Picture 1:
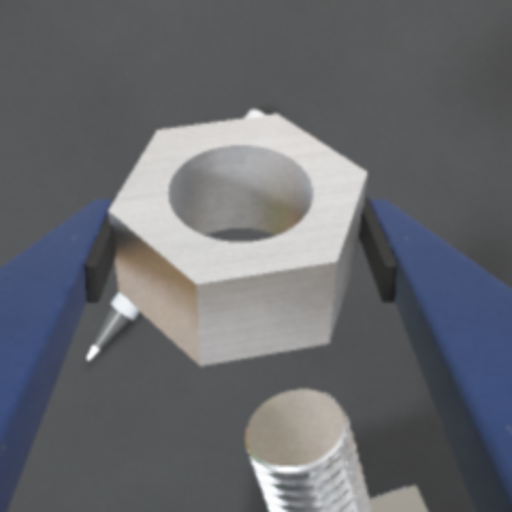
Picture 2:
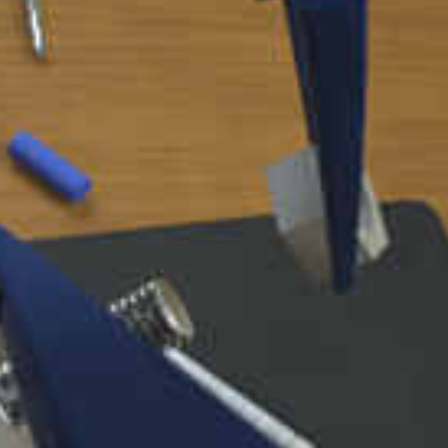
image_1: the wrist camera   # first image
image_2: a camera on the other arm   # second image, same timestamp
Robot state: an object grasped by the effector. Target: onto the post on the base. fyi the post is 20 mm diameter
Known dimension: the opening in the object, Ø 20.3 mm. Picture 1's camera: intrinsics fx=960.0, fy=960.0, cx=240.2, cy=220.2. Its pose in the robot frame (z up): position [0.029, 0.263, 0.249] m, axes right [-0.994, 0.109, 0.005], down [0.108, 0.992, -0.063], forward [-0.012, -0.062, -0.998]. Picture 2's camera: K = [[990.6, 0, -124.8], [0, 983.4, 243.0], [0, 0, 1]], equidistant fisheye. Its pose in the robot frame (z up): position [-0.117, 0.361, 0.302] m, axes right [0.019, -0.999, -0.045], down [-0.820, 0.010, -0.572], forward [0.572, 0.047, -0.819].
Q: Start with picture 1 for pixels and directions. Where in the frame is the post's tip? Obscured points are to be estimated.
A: (295, 427)
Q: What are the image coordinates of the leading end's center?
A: (240, 274)
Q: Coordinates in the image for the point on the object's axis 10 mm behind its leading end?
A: (240, 227)
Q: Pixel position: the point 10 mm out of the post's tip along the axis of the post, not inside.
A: (283, 390)
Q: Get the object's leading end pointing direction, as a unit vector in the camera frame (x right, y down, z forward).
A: [0.00, 0.72, 0.69]
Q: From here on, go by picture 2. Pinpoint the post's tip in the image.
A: (175, 307)
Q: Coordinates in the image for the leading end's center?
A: (299, 219)
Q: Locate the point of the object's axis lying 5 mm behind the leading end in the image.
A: (316, 211)
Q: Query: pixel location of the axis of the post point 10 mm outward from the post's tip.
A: (206, 290)
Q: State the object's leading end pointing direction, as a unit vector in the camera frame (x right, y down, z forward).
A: [-0.64, 0.37, 0.67]
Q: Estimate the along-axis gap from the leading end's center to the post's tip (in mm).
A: 42.8 mm
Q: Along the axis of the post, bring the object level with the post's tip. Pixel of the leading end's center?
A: (165, 297)
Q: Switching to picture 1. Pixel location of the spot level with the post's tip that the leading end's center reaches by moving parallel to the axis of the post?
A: (296, 453)
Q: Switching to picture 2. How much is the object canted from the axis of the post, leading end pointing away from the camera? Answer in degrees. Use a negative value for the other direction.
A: +14
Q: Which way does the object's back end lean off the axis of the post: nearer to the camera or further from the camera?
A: Nearer
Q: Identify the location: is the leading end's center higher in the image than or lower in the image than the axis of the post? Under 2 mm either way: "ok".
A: Higher
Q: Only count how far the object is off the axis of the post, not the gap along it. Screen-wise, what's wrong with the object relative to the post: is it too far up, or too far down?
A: It's too far up on the screen.
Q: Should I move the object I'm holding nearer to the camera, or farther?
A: I should move it farther.
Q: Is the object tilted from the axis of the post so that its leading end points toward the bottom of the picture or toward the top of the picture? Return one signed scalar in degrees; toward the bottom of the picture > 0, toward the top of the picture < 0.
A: -6
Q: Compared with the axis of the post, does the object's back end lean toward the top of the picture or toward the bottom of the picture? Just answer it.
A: Down
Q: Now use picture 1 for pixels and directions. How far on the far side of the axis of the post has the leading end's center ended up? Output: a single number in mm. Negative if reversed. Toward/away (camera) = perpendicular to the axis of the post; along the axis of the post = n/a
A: -6.1
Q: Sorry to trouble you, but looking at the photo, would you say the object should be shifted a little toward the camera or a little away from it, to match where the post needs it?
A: away
